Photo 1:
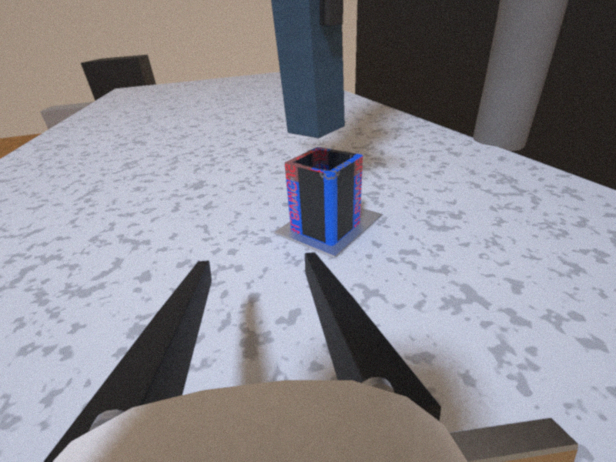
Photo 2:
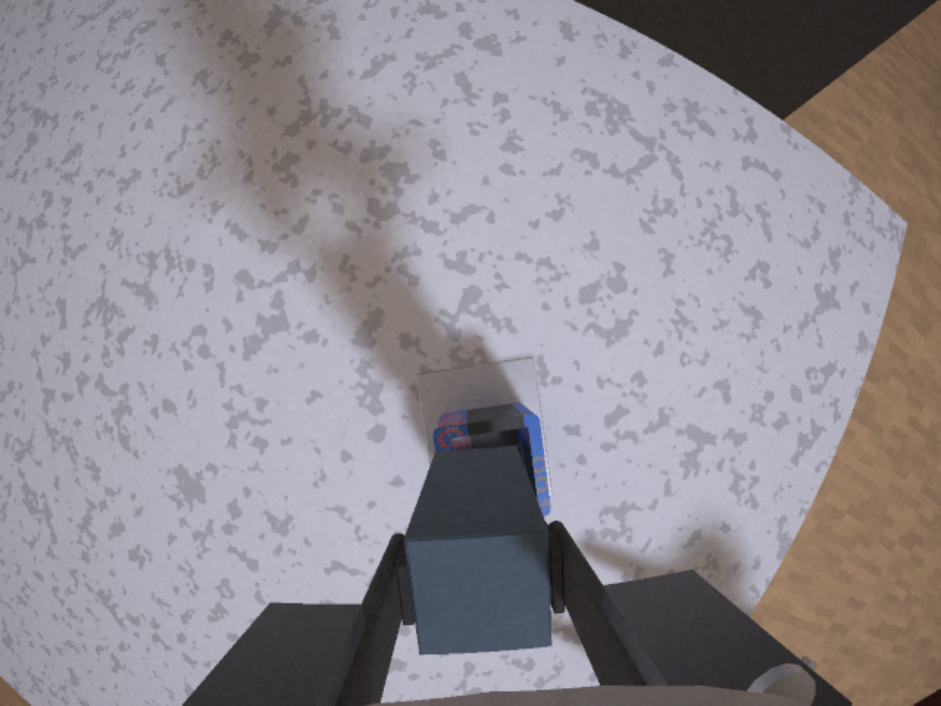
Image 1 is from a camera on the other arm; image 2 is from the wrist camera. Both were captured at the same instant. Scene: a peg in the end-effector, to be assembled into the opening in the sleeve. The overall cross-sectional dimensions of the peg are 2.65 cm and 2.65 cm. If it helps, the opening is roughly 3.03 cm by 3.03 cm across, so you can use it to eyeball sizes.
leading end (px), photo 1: (316, 130)
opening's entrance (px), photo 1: (323, 159)
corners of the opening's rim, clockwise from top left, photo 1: (292, 162), (318, 149), (355, 156), (329, 170)
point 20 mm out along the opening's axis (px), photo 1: (323, 129)
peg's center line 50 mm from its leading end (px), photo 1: (309, 41)
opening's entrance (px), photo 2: (492, 473)
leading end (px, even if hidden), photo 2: (478, 487)
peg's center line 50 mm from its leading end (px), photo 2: (479, 544)
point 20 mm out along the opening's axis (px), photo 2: (495, 486)
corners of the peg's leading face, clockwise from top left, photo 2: (437, 452), (514, 447), (518, 519), (443, 524)
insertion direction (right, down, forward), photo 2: [0.00, 0.02, 1.00]
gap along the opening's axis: 18.6 mm
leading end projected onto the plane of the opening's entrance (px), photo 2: (477, 474)
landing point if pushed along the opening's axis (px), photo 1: (317, 157)
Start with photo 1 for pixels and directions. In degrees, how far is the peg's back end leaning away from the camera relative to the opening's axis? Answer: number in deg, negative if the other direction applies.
-1
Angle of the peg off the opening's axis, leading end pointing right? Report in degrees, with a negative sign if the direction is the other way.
2
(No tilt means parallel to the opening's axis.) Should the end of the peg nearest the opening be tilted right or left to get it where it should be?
left
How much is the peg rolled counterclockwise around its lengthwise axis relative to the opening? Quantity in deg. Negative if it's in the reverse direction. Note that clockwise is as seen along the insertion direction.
-4
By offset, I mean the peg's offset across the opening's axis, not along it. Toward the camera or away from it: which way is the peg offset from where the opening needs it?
Away
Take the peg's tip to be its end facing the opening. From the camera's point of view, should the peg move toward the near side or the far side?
Toward the near side.
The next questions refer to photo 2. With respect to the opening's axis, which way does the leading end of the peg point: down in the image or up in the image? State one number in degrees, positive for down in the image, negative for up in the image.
-2
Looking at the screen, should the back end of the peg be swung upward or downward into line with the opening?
upward
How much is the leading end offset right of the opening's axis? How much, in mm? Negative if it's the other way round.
-5.6
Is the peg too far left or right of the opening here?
left
